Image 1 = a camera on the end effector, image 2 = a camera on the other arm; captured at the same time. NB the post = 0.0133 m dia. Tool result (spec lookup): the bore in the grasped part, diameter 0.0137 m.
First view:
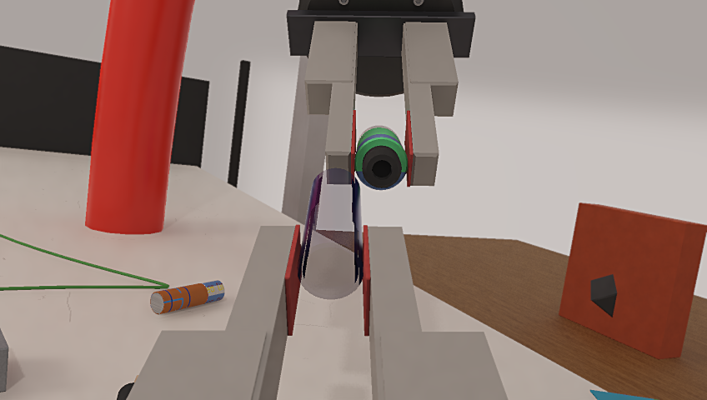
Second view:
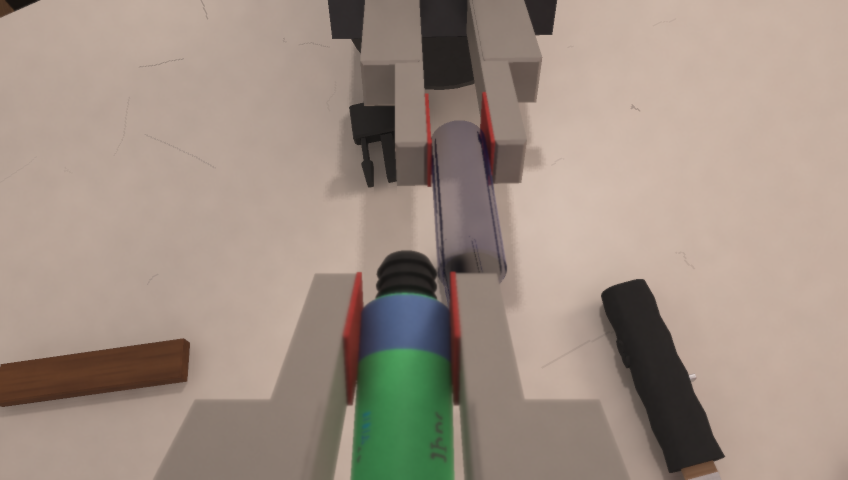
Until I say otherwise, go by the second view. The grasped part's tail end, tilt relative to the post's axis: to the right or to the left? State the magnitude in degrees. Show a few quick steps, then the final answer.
Leading end at (472, 272)
50 mm back along its center line: (457, 144)
If it were straight, that would be at (465, 117)
The difference has a component of 6.8 px to the left
At about 3.55 px/mm, that's 6.8 / 3.55 = 1.9 mm
Its tail end leans asin(1.9 / 50) = 2° that way, so its leading end points to the right
Answer: Left, 2°

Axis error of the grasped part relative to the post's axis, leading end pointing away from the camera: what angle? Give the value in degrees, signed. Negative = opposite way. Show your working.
Leading end at (472, 272)
50 mm back along its center line: (457, 144)
If it were straight, that would be at (465, 117)
The difference has a component of 24.6 px further from the camera
At about 2.48 px/mm, that's 24.6 / 2.48 = 9.9 mm
Its tail end leans asin(9.9 / 50) = 11° that way, so its leading end points nearer to the camera
Answer: -11

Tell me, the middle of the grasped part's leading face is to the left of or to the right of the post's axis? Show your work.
Leading end at (472, 272), post at (407, 263)
Gap along the axis ≈ 1.7 mm
Pushed straight on, it lands at (472, 278)
Its miss has a component of 65.4 px to the right
Scale that way ≈ 4.41 px/mm
Offset = 65.4 / 4.41 = 14.8 mm
Answer: Right

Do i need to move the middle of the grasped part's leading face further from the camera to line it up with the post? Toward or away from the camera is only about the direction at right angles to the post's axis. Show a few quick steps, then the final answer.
Leading end at (472, 272), post at (407, 263)
Gap along the axis ≈ 1.7 mm
Pushed straight on, it lands at (472, 278)
Its miss has a component of 16.4 px further from the camera
Scale that way ≈ 2.28 px/mm
Offset = 16.4 / 2.28 = 7.2 mm
Answer: No
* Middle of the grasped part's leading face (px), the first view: (335, 190)
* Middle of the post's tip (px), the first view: (382, 170)
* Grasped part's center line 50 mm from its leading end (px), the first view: (330, 271)
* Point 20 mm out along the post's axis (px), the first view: (383, 181)
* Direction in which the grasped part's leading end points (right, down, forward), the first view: [-0.01, -0.41, 0.91]
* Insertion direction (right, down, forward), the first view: [0.02, -0.22, 0.97]
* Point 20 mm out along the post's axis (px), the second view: (408, 192)
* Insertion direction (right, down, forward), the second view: [0.00, 0.83, -0.55]
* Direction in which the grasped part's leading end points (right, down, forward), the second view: [0.03, 0.71, -0.71]
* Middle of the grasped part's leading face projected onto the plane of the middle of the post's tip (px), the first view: (336, 189)
